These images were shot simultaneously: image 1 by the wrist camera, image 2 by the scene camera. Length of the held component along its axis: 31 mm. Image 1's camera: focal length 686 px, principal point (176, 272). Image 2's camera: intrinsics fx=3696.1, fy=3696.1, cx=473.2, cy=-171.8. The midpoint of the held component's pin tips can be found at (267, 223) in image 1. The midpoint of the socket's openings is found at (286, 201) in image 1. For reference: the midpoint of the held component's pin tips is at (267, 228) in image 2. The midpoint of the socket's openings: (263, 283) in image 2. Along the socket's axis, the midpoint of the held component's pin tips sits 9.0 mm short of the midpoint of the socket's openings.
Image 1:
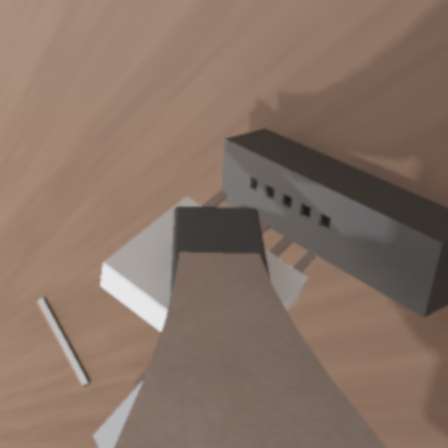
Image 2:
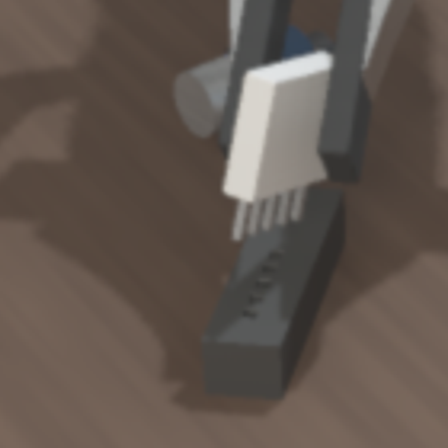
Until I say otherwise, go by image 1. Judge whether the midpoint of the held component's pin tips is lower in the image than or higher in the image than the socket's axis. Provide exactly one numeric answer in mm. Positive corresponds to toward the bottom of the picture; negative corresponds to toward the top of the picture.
2.7
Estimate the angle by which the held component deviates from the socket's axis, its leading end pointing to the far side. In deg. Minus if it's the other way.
7
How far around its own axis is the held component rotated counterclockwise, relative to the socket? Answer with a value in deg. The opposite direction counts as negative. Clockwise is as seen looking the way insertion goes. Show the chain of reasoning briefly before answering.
Across its leading end, its midline runs from (220, 192) to (316, 255)
Matched to the socket, that would run from (219, 207) to (320, 240)
So it's rolled about 19° clockwise
Answer: -19
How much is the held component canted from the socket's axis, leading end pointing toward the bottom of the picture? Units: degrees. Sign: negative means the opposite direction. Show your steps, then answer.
Leading end at (267, 223)
30 mm back along its center line: (166, 317)
If it were straight, that would be at (129, 271)
The difference has a component of 55.0 px toward the bottom of the picture
At about 6.18 px/mm, that's 55.0 / 6.18 = 8.9 mm
Its rear end leans asin(8.9 / 30) = 17° that way, so its leading end points toward the top of the picture
Answer: -17
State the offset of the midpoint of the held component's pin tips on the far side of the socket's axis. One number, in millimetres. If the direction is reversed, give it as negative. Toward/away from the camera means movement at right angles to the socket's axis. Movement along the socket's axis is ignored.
-3.4
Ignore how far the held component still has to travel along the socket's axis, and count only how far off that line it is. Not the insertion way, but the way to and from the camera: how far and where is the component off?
3.4 mm too close to the camera
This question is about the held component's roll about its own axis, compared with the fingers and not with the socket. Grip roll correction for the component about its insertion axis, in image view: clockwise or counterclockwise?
counterclockwise
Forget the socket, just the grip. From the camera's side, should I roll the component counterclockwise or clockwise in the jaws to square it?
counterclockwise
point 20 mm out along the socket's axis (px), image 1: (205, 228)
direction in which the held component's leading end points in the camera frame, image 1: [0.62, -0.54, 0.57]
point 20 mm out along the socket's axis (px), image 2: (257, 188)
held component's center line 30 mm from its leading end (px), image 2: (297, 71)
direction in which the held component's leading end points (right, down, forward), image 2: [-0.19, 0.96, 0.19]
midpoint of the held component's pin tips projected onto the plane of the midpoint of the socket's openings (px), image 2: (269, 270)
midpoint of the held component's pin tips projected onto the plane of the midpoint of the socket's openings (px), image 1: (302, 210)
